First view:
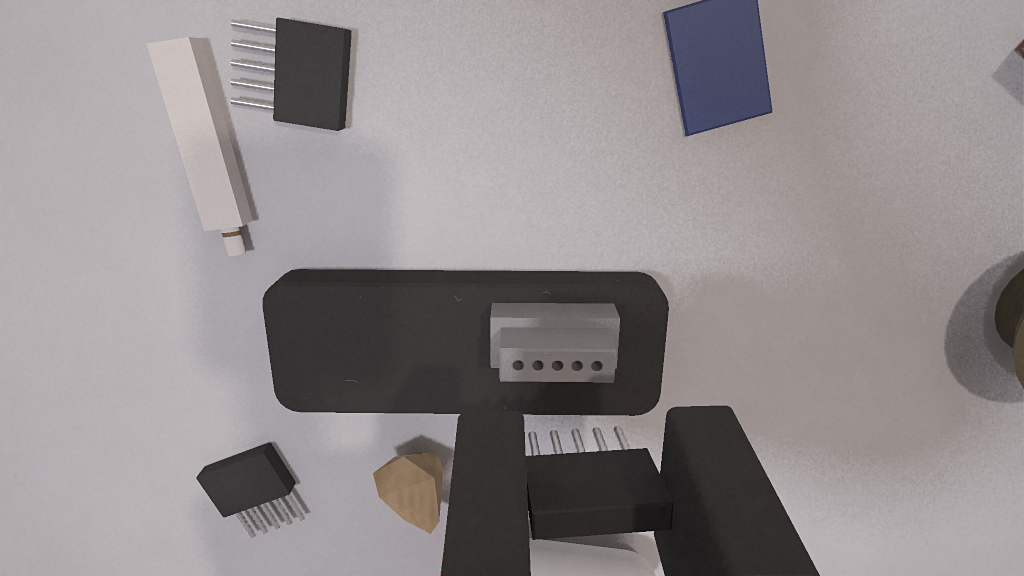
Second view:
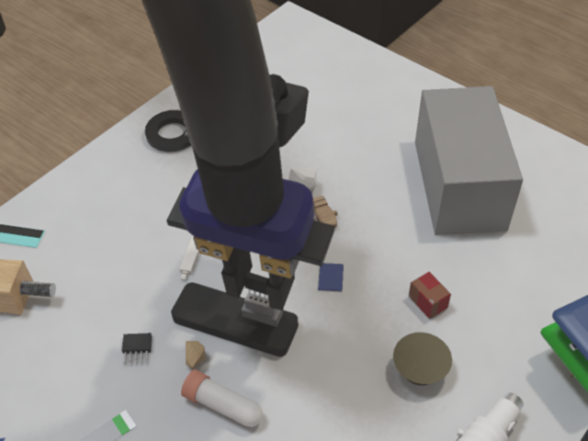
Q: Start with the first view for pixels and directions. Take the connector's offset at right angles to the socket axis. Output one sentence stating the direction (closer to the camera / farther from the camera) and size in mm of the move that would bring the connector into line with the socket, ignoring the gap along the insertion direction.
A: Move it 5.9 mm closer to the camera.

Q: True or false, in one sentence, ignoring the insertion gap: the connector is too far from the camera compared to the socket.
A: True, it is too far from the camera.

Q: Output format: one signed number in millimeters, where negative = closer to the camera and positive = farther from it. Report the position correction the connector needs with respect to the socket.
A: -5.9

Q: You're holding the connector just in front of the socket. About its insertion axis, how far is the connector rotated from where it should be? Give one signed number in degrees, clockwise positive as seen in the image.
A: -2°

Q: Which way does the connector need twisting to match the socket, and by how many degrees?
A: Clockwise, 2°

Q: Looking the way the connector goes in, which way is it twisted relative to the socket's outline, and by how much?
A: Counterclockwise, 2°

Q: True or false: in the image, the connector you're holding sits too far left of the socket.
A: False

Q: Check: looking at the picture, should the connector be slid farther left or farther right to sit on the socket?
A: Farther left

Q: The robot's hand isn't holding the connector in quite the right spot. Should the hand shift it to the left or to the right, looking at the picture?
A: It should shift it to the left.

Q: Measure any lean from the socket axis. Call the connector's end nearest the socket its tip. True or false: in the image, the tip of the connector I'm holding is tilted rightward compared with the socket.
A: False

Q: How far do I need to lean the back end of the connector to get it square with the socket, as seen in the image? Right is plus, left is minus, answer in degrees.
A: -5°

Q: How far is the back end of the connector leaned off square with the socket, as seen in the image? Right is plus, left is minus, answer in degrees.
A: 5°
